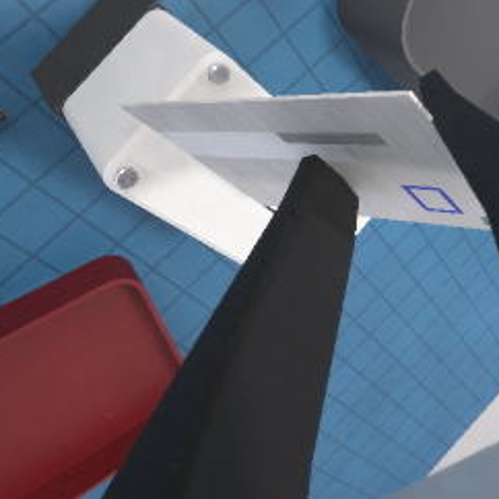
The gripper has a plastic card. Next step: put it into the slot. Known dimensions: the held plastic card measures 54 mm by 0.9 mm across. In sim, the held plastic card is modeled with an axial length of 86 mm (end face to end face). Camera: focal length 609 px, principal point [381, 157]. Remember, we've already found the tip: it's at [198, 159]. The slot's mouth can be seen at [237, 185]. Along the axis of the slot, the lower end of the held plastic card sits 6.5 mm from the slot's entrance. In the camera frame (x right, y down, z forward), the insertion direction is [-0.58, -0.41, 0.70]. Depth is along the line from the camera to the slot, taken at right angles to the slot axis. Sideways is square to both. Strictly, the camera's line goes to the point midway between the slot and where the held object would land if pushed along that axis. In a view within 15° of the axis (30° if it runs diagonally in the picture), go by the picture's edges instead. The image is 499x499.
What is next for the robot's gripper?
Tilt the plastic card's tail end 25° left and 6° away from the camera, pivoting on its tip. Shift the plastic card 3.0 mm right and 20.4 mm away from the camera. Then push it straight in.
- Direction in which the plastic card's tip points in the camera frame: [-0.80, -0.03, 0.60]
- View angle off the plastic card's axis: 37°
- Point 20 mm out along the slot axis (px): [266, 217]
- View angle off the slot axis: 37°
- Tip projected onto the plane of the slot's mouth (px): [190, 150]
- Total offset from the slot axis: 20.7 mm
